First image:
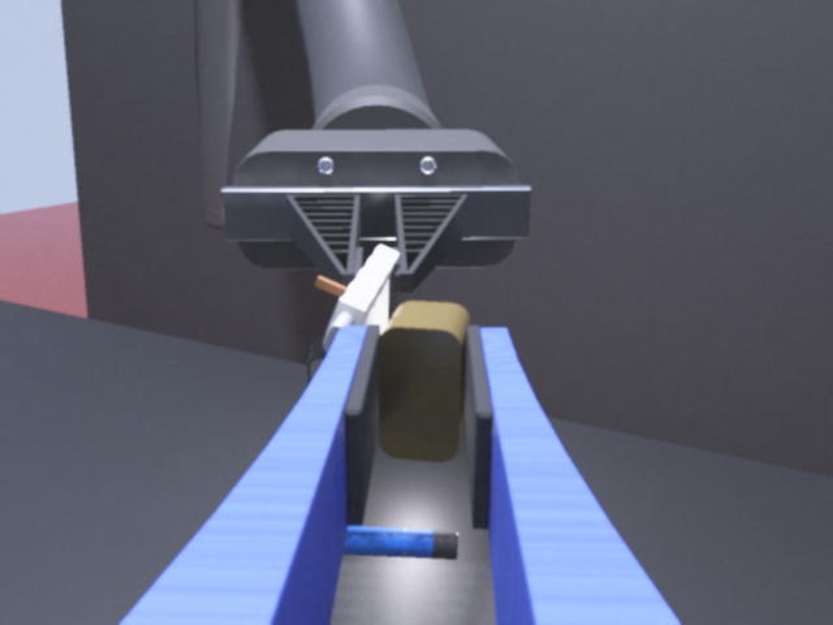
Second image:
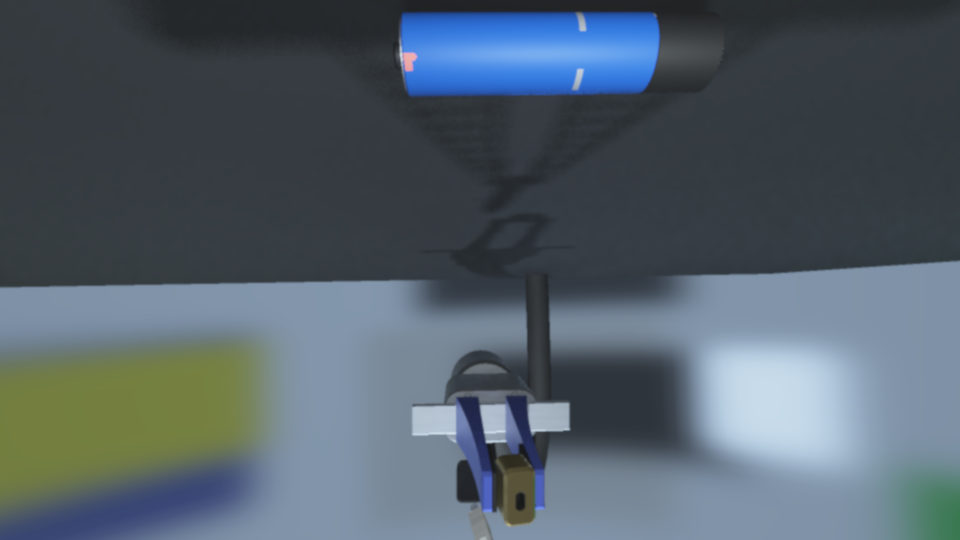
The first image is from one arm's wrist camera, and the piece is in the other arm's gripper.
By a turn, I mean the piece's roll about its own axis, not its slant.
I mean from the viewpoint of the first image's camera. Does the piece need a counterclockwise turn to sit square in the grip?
yes

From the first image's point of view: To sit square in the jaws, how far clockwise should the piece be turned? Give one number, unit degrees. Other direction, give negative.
-22

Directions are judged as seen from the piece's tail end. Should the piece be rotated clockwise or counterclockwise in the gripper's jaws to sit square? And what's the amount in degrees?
clockwise, 22 deg

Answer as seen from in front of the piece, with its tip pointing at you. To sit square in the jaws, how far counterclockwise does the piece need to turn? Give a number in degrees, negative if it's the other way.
22

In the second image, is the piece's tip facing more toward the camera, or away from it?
away
